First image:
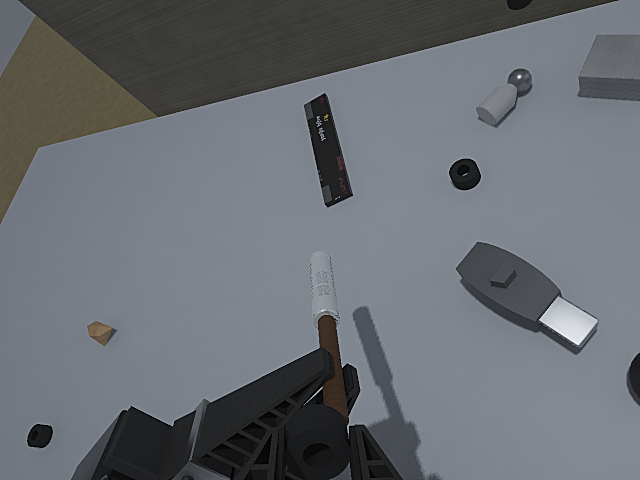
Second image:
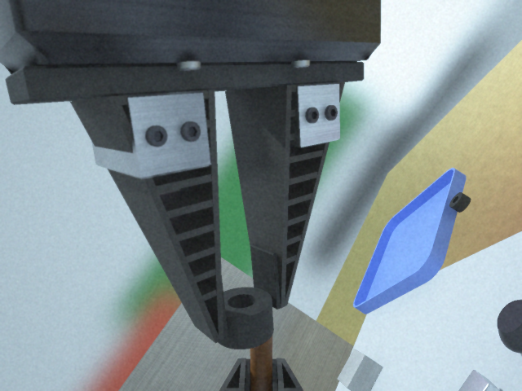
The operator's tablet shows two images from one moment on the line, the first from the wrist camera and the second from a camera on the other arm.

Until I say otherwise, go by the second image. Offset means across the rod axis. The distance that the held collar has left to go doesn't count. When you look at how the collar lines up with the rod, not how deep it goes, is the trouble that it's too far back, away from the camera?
No
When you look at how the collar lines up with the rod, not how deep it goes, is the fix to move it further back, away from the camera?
Yes
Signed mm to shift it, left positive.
-6 mm
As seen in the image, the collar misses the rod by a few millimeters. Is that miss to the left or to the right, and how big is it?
To the left, 6 mm
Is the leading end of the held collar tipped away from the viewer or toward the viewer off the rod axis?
Toward
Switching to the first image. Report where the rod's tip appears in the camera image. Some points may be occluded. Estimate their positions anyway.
(337, 423)
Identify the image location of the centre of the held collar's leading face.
(316, 429)
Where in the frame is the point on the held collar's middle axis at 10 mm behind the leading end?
(317, 453)
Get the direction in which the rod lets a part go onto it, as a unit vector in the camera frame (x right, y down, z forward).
[-0.05, -0.42, 0.91]
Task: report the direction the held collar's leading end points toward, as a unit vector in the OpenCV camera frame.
[-0.05, -0.31, 0.95]
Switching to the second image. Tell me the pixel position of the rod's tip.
(261, 330)
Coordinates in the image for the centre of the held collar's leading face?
(244, 331)
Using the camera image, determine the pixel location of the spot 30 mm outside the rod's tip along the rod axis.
(261, 249)
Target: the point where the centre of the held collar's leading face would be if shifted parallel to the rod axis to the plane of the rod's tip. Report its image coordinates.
(244, 338)
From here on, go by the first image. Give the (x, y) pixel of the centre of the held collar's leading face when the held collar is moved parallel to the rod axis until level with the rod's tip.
(315, 423)
